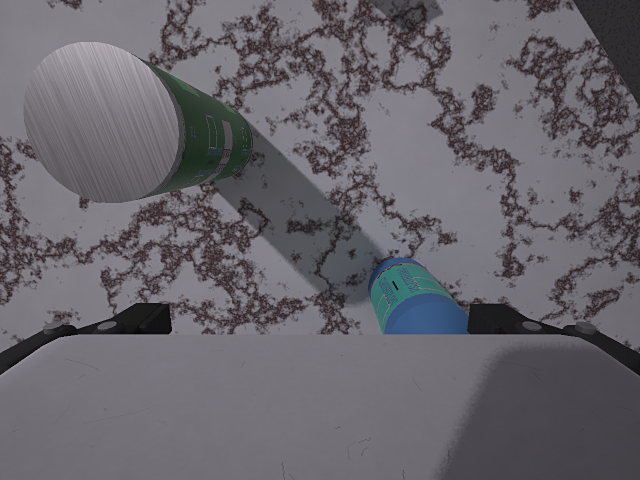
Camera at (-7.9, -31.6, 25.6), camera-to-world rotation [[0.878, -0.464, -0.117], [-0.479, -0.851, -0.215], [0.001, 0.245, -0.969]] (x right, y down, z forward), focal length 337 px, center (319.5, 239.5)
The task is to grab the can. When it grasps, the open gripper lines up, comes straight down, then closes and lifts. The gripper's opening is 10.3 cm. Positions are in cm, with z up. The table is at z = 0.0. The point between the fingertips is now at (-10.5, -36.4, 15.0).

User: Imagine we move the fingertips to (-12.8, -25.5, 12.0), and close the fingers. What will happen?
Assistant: It slips out as the fingers close.
